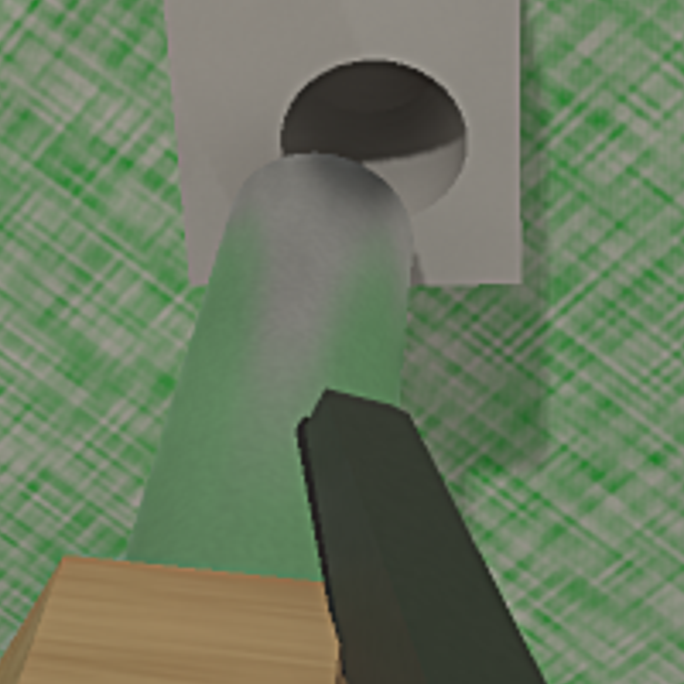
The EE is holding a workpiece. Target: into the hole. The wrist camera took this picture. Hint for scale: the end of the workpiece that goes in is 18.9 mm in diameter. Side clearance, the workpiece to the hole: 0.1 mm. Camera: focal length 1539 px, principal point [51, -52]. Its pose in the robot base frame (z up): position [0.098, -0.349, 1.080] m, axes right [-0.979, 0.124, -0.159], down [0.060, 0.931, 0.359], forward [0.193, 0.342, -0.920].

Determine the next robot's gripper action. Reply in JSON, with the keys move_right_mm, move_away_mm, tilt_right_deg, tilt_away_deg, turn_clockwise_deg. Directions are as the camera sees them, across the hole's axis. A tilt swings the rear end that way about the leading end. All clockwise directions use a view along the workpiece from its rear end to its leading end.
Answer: {"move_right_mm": 5.6, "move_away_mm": -7.6, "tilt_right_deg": 6, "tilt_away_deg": 1, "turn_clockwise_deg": 0}
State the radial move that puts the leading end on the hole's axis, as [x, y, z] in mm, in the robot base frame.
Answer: [-5.8, -7.4, 0.0]
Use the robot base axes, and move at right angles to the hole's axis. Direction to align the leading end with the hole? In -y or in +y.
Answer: -y
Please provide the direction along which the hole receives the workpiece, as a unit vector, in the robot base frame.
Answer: [0.00, 0.00, -1.00]
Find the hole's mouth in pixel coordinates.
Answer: [373, 142]
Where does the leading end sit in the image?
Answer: [321, 225]
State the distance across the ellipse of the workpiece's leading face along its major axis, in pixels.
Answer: 145
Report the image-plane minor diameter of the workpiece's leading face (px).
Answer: 123
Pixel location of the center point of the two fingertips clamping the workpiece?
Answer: [246, 593]
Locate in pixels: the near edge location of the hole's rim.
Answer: [370, 59]
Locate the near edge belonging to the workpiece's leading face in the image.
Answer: [318, 161]
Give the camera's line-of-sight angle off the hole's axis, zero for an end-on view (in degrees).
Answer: 28
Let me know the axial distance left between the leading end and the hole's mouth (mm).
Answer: 4
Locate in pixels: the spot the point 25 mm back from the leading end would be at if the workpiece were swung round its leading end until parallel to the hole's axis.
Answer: [322, 372]
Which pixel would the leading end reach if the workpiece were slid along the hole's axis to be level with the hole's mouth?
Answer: [321, 206]
